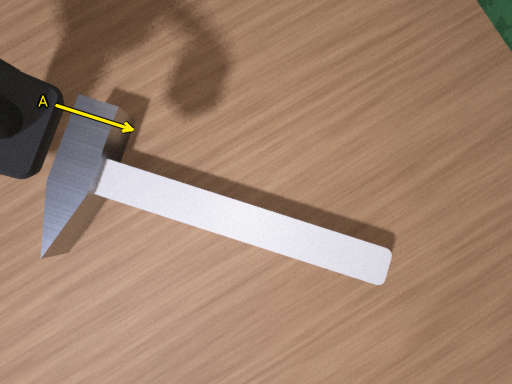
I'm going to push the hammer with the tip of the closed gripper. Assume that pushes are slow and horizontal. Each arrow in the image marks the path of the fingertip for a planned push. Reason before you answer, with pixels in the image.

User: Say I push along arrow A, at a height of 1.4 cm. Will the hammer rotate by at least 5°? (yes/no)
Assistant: Center of mass: (105, 172)
Path: (56, 105) to (132, 129)
Looking along the push, its line passes 3.2 cm left of the center of mass.
Pushing on the left turns it clockwise.
Answer: yes
